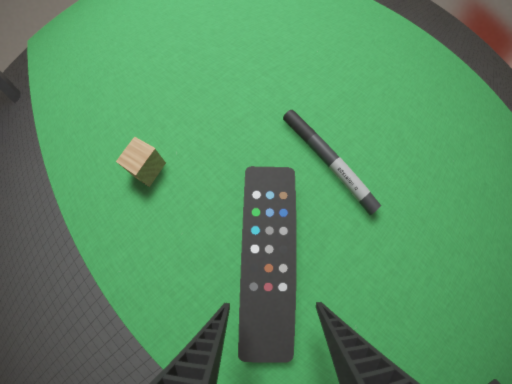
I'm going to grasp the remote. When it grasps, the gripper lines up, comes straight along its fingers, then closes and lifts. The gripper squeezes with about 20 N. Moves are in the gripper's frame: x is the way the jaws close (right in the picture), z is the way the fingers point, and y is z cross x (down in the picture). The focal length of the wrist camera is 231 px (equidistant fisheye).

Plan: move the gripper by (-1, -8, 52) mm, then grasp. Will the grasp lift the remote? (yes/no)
yes
